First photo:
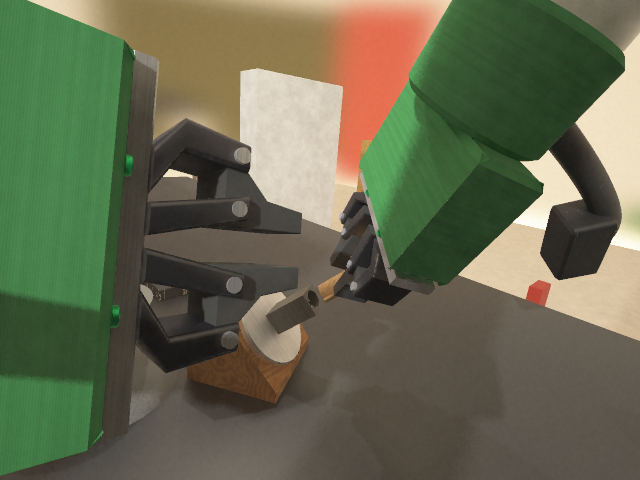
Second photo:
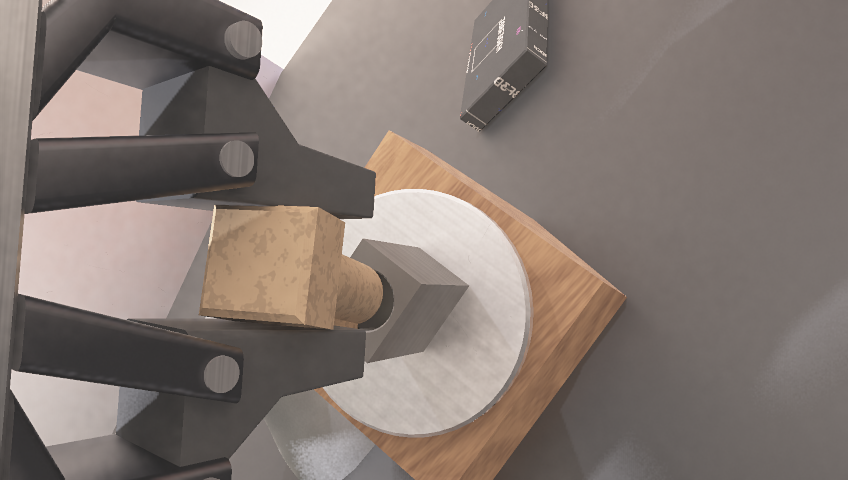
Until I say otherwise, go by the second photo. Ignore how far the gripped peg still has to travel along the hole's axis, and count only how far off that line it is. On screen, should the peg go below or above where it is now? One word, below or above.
below
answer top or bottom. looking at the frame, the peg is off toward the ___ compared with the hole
top
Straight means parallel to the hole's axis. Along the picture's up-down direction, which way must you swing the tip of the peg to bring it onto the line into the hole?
Upward
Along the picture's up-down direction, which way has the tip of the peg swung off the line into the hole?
Downward
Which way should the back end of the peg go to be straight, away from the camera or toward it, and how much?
Away from the camera, 5 degrees.
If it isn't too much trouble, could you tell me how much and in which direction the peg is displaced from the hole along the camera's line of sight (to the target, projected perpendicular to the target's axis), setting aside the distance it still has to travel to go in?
0.9 mm toward the camera
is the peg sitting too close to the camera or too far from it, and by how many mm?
too close to the camera, 0.9 mm
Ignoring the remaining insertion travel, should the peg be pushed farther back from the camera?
Yes.
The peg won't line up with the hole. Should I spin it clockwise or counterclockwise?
Spin it 33° clockwise.
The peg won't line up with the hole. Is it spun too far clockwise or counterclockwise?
It's spun 33° too far counterclockwise.
